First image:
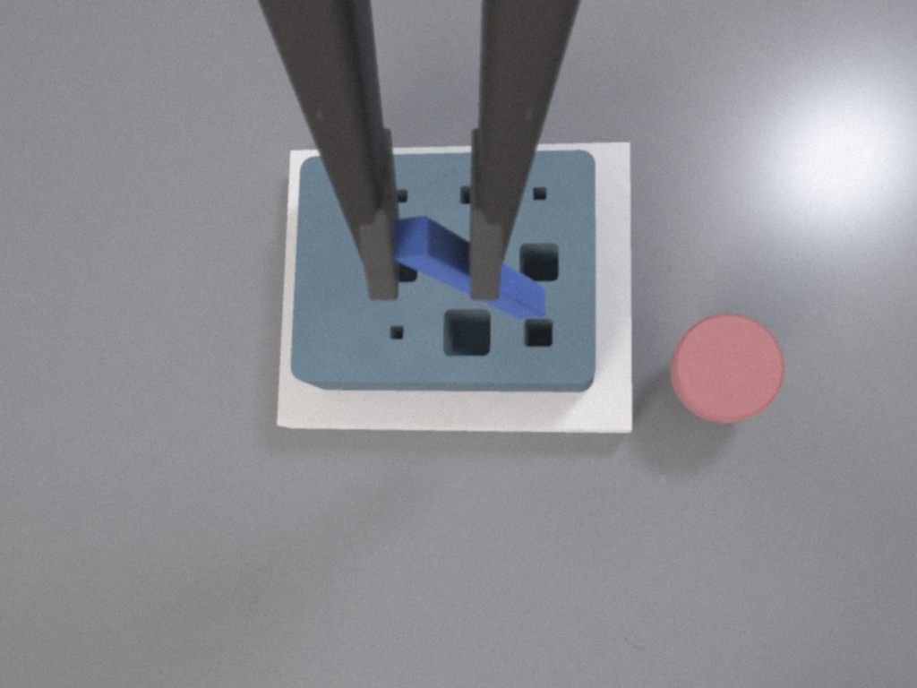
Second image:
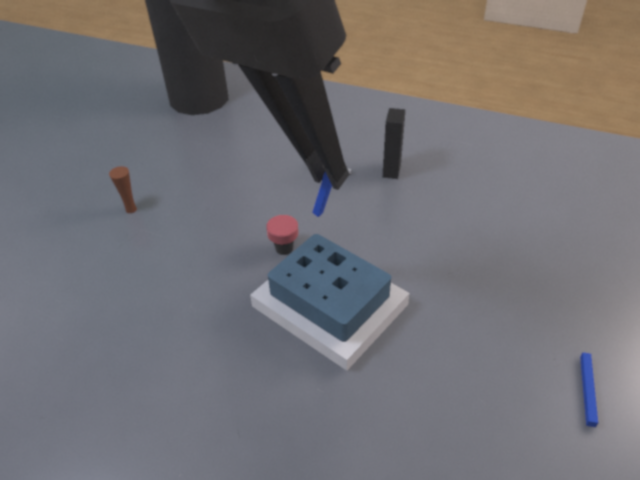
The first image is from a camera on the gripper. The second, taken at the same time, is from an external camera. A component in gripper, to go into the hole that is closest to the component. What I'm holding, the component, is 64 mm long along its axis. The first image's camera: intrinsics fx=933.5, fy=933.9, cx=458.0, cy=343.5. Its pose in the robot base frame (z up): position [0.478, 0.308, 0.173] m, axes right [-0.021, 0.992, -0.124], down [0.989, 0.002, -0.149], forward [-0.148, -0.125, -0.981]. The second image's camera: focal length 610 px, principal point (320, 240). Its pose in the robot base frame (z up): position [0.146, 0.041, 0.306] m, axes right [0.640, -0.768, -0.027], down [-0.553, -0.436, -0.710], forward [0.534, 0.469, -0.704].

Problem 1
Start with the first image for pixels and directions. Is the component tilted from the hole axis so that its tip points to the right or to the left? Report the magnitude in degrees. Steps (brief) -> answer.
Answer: Tip at (530, 302)
50 mm back along its center line: (443, 255)
If it were straight, that would be at (517, 250)
The difference has a component of 76.0 px to the left
At about 5.36 px/mm, that's 76.0 / 5.36 = 14.2 mm
Its tail end leans asin(14.2 / 50) = 16° that way, so its tip points to the right
Answer: 16° right
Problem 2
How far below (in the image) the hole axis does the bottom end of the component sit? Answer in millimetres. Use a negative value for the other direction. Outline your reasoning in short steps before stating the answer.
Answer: Tip at (530, 302), hole at (538, 332)
Gap along the axis ≈ 43.9 mm
Pushed straight in, it lands at (538, 332)
Its miss has a component of 0.2 px toward the bottom of the picture
Scale that way ≈ 3.49 px/mm
Offset = 0.2 / 3.49 = 0.1 mm
Answer: 0.1
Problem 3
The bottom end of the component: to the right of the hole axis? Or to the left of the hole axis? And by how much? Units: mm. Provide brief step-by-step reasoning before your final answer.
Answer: Tip at (530, 302), hole at (538, 332)
Gap along the axis ≈ 43.9 mm
Pushed straight in, it lands at (538, 332)
Its miss has a component of 0.2 px to the left
Scale that way ≈ 3.55 px/mm
Offset = 0.2 / 3.55 = 0.1 mm
Answer: 0.1 mm left
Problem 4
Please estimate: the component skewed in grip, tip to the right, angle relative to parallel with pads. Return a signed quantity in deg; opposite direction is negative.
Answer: 24
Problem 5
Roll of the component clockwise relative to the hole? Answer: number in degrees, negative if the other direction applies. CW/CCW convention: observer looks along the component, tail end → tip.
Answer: -1
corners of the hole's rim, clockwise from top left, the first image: (524, 318), (552, 318), (552, 346), (524, 346)
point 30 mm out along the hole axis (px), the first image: (533, 313)
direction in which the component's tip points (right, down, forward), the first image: [0.40, 0.14, 0.91]
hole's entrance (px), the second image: (318, 248)
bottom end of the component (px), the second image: (317, 212)
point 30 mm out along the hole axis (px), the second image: (318, 224)
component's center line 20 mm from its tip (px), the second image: (322, 198)
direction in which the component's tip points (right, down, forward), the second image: [-0.20, 0.56, 0.80]
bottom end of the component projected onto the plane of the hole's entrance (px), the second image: (319, 248)
